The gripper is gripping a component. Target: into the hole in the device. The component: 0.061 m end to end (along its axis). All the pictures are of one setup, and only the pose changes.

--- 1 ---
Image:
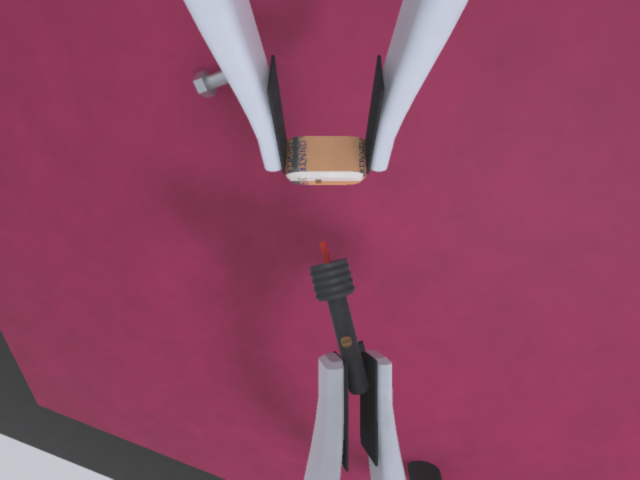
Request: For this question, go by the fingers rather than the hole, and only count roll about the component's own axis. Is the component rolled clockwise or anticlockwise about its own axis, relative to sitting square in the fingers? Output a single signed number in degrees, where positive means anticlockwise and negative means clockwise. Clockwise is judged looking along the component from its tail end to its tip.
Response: 18.9
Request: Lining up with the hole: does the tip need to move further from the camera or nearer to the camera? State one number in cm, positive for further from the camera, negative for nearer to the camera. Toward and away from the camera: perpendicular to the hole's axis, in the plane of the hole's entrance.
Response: 0.00
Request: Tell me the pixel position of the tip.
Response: (322, 241)
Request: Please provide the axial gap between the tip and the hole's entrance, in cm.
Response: 2.50

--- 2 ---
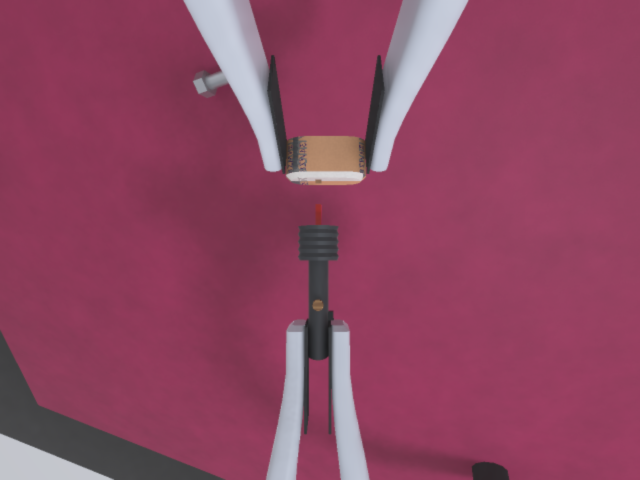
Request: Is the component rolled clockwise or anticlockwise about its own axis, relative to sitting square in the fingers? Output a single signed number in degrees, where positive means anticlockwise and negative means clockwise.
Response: 0.0
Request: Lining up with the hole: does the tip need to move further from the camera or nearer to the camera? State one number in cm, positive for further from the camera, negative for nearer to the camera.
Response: 0.00
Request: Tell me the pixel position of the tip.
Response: (318, 205)
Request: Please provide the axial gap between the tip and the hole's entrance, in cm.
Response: 0.99

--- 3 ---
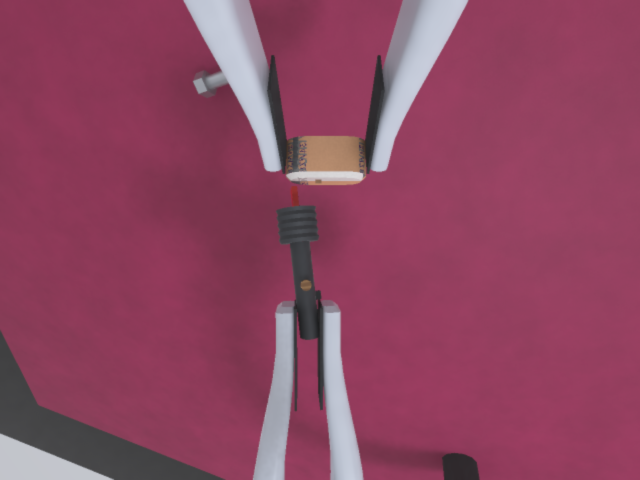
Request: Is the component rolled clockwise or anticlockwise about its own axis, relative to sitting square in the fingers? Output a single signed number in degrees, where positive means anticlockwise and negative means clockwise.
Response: -4.6
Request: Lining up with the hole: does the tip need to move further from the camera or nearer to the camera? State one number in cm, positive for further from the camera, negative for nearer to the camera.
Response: -0.08
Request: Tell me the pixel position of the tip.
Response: (293, 187)
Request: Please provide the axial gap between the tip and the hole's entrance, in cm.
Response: 0.26

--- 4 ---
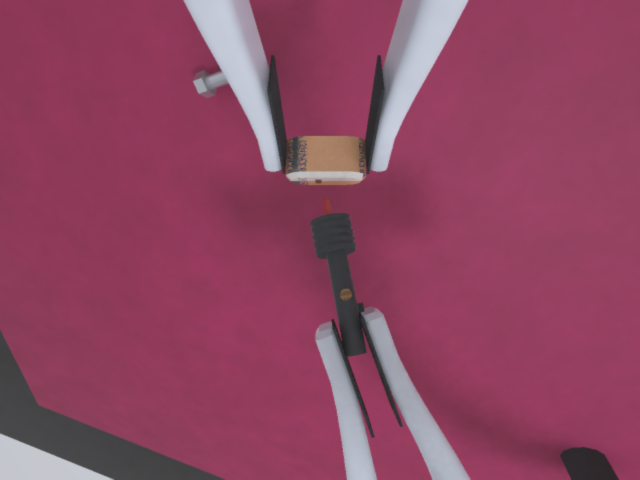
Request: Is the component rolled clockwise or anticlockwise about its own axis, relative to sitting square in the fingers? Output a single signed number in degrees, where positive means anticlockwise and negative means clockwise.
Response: -4.4
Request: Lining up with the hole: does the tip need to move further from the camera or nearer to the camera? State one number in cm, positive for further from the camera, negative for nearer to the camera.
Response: -0.01
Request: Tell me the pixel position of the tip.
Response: (326, 200)
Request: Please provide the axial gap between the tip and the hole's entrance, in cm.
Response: 0.80

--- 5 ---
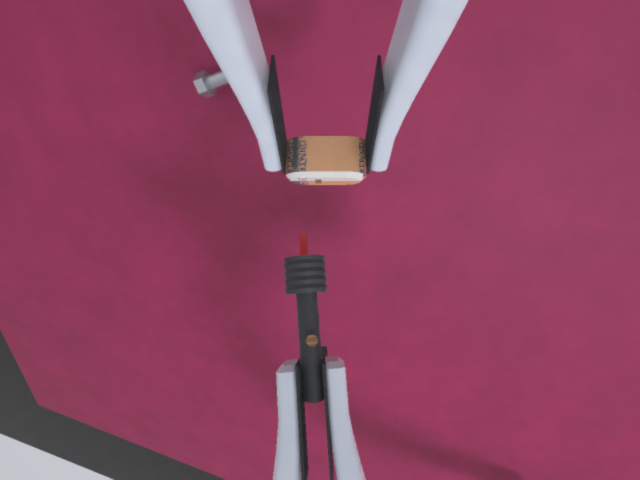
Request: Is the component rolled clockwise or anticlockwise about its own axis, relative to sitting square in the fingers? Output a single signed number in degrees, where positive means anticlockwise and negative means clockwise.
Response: -9.8
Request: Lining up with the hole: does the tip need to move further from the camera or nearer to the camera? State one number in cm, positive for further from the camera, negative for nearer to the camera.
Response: 0.24
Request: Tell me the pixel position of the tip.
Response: (302, 236)
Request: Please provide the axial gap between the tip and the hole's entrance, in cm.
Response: 2.29

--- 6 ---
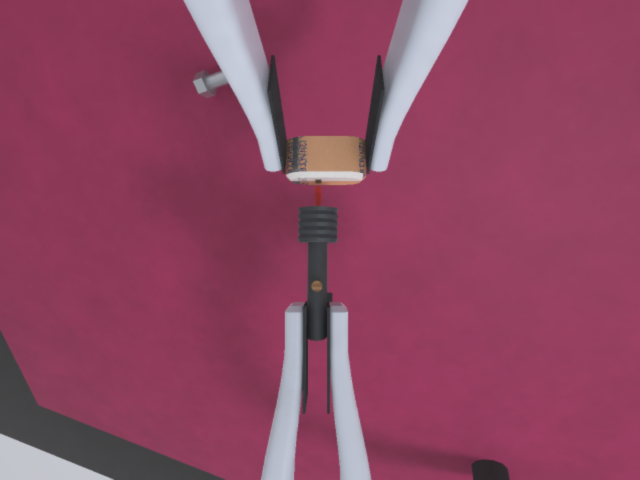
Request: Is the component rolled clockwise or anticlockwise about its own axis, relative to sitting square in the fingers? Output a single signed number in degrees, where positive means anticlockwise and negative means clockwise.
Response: 0.0
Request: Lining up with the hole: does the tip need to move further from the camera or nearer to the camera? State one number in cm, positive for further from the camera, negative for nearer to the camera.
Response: 0.00
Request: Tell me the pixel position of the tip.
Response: (318, 187)
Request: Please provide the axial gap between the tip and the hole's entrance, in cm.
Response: 0.25
